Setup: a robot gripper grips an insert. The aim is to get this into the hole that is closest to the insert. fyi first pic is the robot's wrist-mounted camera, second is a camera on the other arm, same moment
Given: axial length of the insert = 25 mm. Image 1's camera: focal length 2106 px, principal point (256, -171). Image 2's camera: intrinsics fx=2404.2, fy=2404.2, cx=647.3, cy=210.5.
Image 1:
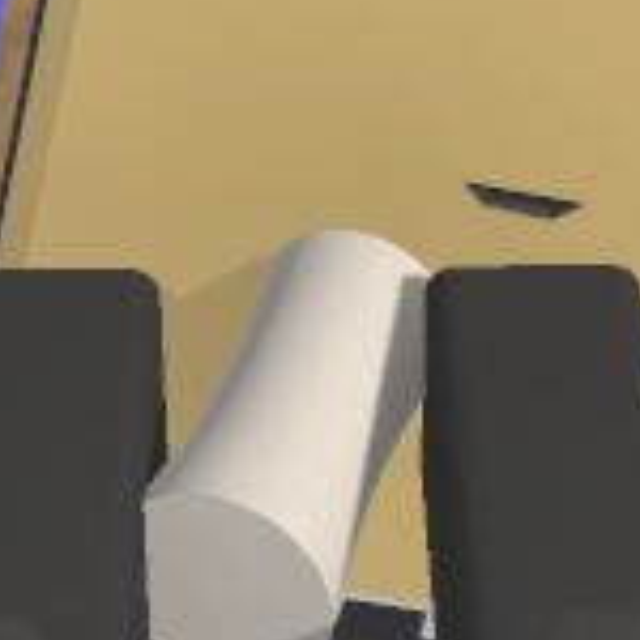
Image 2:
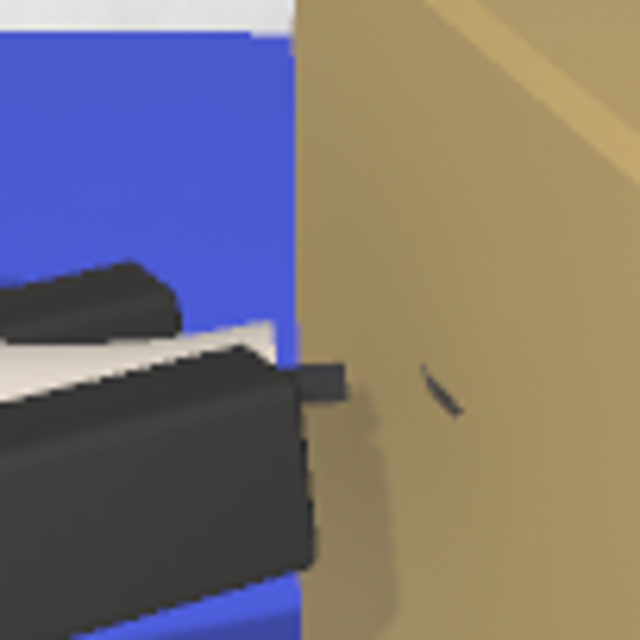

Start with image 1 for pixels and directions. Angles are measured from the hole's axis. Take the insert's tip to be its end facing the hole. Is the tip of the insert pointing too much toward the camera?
No
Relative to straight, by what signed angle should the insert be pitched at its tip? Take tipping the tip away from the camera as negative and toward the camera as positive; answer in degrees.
+5°
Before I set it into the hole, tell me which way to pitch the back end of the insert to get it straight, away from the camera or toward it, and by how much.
Away from the camera by 5°
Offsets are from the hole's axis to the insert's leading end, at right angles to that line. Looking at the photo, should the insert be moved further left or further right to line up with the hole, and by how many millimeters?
Further right, 7.6 mm
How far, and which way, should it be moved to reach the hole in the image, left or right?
7.6 mm right
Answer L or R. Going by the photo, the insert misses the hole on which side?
L
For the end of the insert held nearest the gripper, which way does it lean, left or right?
left
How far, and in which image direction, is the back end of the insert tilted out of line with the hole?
18° to the left
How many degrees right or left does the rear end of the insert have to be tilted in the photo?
18° right.
